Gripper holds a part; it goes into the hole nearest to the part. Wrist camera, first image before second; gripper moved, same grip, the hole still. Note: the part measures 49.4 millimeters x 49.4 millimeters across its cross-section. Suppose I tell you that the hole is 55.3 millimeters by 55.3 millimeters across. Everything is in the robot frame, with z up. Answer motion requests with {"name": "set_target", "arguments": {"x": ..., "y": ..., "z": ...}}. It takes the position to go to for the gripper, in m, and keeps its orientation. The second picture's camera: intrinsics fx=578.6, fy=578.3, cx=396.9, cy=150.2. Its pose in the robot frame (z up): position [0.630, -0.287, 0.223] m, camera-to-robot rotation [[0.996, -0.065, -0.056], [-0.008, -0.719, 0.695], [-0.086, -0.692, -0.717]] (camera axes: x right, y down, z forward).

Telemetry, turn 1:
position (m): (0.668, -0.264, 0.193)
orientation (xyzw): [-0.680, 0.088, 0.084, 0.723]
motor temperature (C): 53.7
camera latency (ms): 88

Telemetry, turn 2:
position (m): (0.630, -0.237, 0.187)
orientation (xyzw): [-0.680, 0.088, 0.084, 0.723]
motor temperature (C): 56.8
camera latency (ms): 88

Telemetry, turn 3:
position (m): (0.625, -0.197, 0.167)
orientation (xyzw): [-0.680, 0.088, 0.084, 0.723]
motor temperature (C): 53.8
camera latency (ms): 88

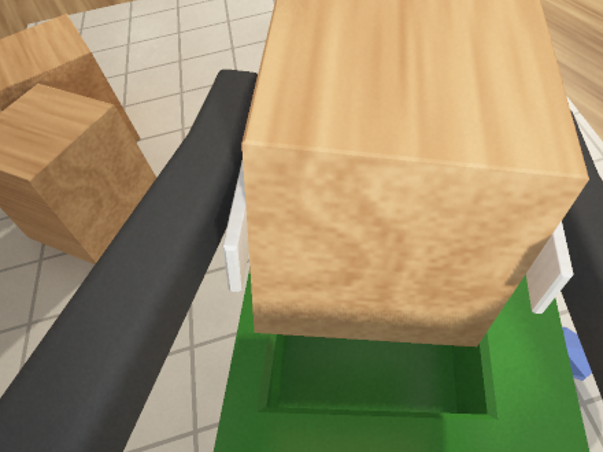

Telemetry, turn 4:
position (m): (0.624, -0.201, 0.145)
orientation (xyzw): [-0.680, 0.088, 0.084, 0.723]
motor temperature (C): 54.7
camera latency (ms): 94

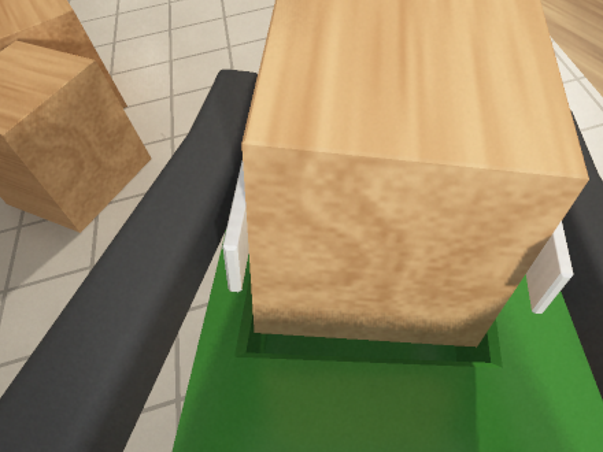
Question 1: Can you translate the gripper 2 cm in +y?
{"name": "set_target", "arguments": {"x": 0.624, "y": -0.181, "z": 0.145}}

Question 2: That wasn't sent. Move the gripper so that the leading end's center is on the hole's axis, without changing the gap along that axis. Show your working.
Now at (0.624, -0.201, 0.145)
Move by (0.001, 0.001, 0.000)
x: 0.624 + 0.001 = 0.625
y: -0.201 + 0.001 = -0.200
z: 0.145 + 0.000 = 0.145
=> {"name": "set_target", "arguments": {"x": 0.625, "y": -0.200, "z": 0.145}}
